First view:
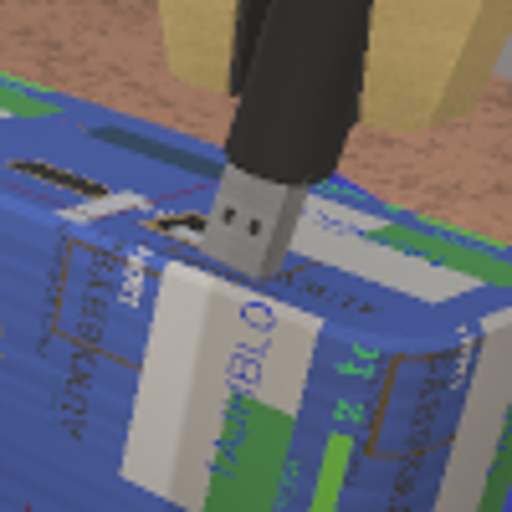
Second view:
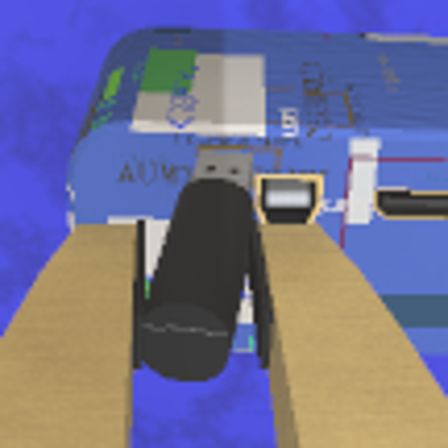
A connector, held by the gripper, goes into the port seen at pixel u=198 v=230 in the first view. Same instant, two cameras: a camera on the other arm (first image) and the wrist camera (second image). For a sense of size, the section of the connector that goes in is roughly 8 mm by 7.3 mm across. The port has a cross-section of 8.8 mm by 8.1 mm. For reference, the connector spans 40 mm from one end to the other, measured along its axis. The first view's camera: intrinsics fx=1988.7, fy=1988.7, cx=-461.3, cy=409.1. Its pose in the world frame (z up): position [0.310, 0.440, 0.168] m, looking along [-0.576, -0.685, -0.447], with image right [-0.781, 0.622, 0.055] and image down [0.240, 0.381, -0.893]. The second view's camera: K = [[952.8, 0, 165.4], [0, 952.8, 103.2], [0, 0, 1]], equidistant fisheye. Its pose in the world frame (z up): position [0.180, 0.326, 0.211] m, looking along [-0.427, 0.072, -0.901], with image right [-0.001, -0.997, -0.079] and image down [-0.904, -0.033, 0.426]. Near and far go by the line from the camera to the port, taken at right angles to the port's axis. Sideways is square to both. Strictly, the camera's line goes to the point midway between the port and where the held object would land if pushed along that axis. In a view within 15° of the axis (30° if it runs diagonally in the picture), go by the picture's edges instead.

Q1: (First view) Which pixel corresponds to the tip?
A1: [244, 261]
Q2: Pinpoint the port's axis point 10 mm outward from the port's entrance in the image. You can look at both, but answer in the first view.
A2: [216, 151]
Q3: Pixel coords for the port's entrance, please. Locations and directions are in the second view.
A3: [288, 201]
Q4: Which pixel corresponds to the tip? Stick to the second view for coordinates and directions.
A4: [226, 171]
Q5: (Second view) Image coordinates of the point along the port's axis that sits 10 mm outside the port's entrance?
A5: [290, 236]
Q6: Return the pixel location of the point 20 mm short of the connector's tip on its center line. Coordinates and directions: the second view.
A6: [208, 246]
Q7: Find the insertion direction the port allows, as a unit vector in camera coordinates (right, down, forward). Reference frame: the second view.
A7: [0.08, -0.43, 0.90]
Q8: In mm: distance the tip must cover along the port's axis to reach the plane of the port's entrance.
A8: 0.5 mm
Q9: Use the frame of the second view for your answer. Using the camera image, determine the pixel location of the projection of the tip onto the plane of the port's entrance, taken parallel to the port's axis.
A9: [226, 169]
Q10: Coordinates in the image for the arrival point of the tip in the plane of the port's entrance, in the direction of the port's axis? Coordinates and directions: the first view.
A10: [243, 265]
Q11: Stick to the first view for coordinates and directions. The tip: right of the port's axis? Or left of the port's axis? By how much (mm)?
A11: 5.7 mm right
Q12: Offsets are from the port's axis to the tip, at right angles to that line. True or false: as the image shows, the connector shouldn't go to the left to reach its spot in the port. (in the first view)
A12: False
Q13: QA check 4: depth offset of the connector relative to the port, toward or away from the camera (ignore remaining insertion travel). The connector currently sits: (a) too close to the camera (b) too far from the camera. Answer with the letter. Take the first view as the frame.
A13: a
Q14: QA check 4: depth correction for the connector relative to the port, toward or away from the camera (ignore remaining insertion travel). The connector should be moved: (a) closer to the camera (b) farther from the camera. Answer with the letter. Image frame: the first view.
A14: b
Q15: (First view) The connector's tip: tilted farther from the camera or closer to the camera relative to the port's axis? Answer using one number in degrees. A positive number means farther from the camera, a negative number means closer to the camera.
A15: 2
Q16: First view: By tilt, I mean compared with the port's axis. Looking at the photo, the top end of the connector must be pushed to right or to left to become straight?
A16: left
